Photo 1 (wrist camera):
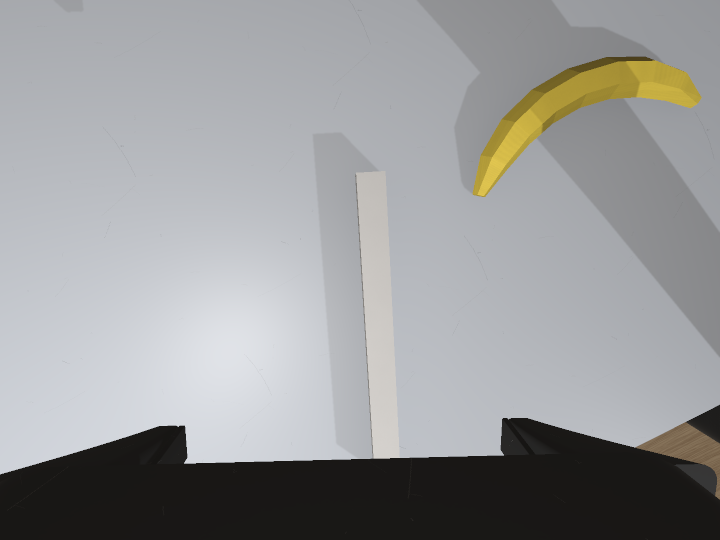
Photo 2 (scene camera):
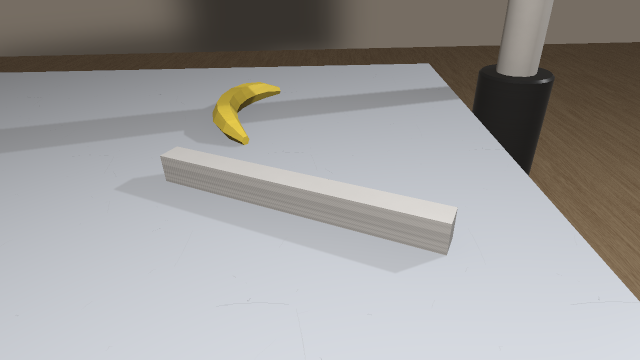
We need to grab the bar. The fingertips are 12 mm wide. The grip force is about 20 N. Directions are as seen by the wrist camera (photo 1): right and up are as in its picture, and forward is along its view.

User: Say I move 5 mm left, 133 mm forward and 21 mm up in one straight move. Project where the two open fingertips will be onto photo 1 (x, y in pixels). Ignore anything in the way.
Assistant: [265, 325] and [424, 323]

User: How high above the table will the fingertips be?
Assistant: 27 mm

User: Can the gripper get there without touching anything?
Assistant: Yes

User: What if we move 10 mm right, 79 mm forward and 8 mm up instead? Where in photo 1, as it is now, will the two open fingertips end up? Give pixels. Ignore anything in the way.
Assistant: [270, 362] and [468, 359]

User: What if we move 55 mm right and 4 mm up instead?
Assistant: [349, 430] and [658, 423]
